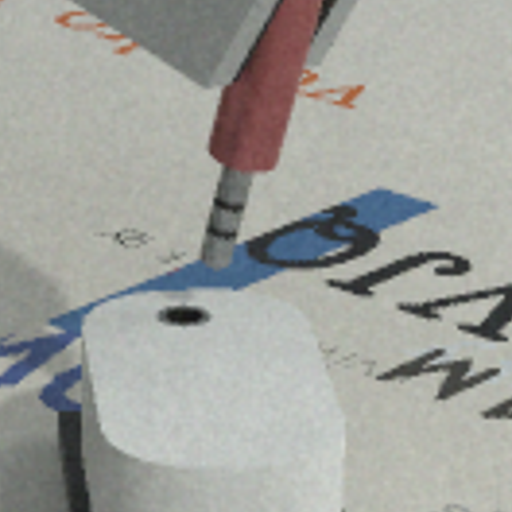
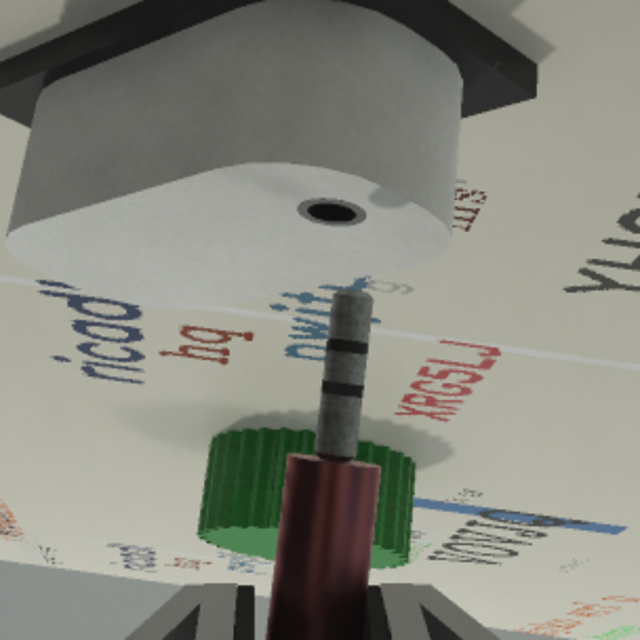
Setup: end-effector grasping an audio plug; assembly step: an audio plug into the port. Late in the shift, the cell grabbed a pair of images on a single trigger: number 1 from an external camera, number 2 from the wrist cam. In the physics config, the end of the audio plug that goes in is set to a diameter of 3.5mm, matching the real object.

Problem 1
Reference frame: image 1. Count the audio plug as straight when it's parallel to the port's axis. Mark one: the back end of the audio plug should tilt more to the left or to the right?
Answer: left
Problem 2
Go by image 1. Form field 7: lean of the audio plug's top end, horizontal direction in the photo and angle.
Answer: Right, 12°
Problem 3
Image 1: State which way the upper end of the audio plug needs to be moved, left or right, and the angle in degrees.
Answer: Left, 12 degrees
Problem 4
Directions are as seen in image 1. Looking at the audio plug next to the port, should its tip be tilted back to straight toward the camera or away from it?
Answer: Its tip should be tilted back toward the camera.
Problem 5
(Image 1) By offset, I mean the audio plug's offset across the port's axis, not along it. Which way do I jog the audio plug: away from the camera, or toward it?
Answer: toward
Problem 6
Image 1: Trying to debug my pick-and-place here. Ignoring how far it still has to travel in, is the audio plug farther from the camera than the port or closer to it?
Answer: Farther
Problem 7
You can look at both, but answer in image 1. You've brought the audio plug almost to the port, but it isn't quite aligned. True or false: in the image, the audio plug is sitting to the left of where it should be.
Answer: False
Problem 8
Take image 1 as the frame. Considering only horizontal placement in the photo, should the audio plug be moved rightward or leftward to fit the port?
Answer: It should be moved leftward.
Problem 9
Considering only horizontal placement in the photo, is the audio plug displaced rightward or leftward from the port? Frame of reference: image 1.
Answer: It's displaced rightward.
